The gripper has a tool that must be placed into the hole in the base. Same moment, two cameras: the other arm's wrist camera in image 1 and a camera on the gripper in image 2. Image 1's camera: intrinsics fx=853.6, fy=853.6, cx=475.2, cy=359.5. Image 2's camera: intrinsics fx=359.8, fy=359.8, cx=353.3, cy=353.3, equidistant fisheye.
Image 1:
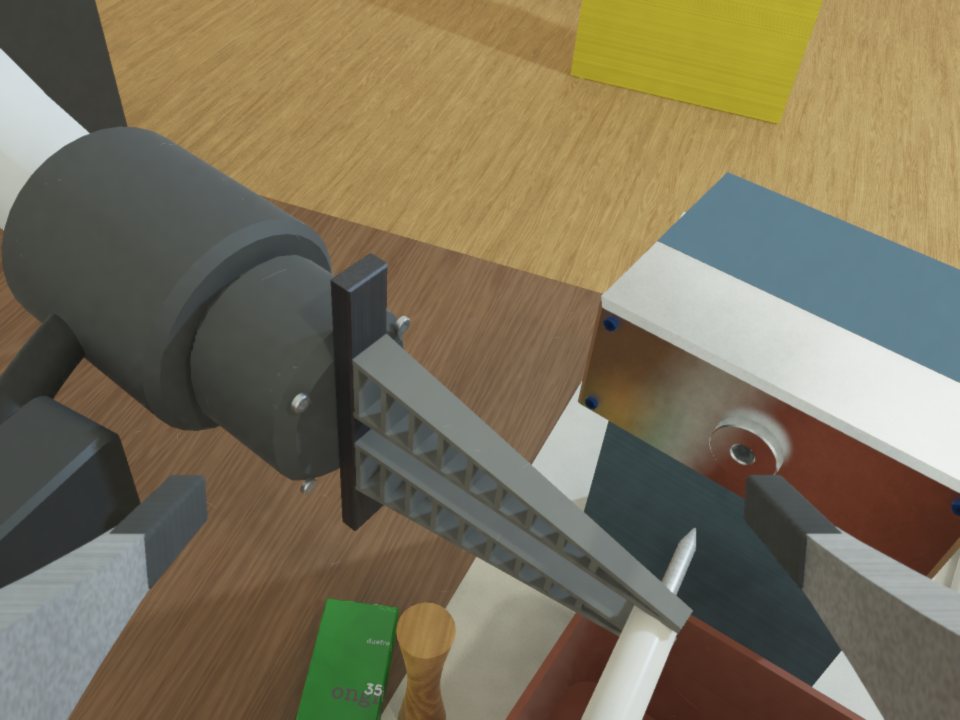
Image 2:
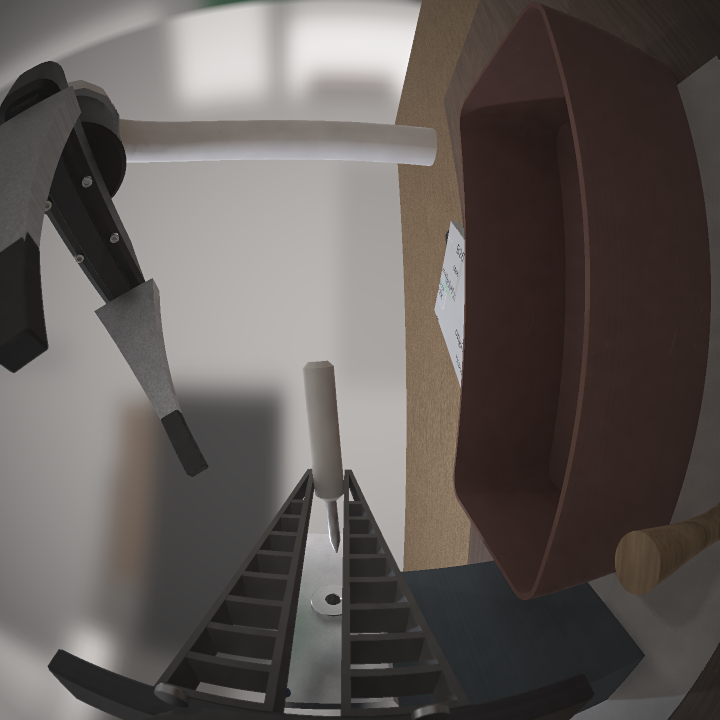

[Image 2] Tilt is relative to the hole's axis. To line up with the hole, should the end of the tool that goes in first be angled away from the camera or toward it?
away
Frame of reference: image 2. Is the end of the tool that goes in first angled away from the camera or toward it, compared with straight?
toward
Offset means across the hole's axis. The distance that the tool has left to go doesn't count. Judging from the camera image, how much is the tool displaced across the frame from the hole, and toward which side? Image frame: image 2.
1.7 mm toward the right
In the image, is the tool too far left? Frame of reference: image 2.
No
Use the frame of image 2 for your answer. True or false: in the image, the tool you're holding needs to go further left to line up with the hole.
True
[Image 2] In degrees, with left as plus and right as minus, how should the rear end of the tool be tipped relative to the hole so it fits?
-5°
